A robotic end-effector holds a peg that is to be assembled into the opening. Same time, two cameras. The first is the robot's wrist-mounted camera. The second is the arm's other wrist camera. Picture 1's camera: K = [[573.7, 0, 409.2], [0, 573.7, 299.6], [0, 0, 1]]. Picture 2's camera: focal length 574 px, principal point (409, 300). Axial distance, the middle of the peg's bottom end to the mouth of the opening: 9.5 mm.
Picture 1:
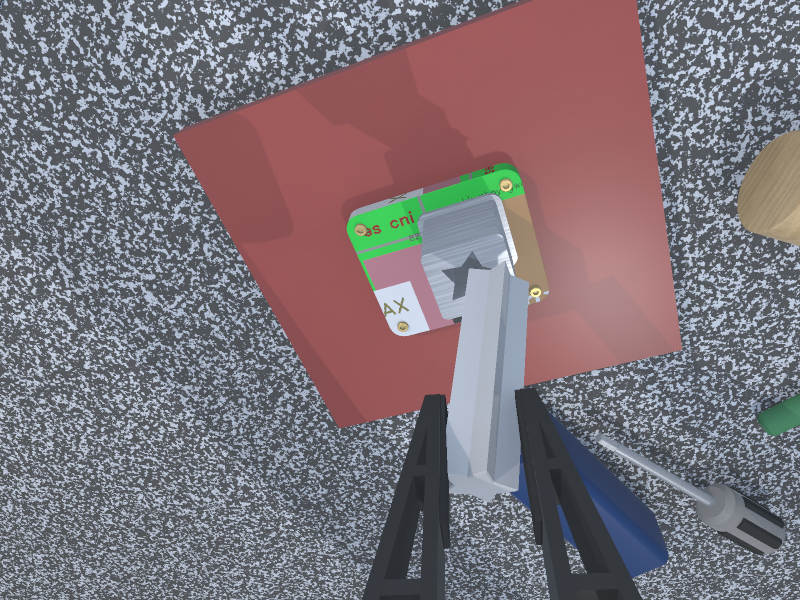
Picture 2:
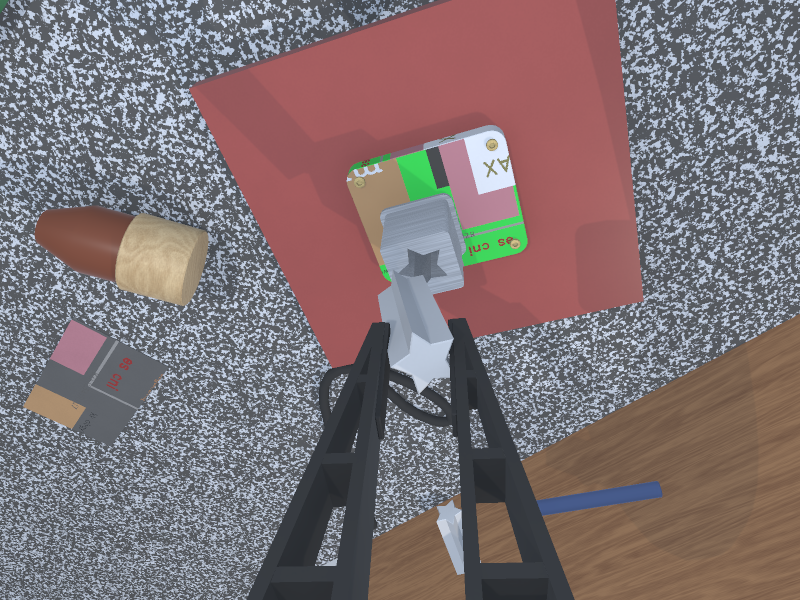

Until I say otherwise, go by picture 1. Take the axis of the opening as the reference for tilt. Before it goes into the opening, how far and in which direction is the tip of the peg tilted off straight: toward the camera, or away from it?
17° toward the camera
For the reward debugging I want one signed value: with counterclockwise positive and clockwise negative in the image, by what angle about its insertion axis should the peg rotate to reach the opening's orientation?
12°
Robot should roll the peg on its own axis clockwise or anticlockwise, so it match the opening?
anticlockwise
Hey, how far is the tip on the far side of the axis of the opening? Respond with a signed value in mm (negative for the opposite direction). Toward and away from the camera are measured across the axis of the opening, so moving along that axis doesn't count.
-3.8
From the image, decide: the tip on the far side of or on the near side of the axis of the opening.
Near side
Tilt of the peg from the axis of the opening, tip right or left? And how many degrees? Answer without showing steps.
Right, 10 degrees
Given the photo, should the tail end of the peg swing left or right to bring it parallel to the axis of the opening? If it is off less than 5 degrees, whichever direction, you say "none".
Right
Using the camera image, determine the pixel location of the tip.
(496, 280)
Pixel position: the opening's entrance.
(471, 278)
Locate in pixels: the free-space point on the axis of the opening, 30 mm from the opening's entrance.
(476, 332)
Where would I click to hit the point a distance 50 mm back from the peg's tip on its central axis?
(481, 427)
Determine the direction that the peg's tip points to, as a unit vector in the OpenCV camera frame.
[0.17, -0.76, 0.63]
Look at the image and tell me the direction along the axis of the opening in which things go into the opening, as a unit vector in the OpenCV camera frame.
[0.05, -0.54, 0.84]
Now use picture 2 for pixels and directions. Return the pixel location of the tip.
(403, 291)
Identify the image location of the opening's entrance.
(422, 267)
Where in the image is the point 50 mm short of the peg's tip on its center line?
(419, 341)
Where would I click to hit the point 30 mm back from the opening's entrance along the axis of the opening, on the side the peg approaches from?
(421, 314)
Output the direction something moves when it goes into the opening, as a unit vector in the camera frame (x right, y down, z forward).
[0.03, -0.58, 0.81]
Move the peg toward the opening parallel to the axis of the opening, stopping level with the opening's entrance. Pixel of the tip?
(404, 277)
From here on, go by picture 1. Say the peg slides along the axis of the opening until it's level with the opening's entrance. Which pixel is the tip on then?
(494, 265)
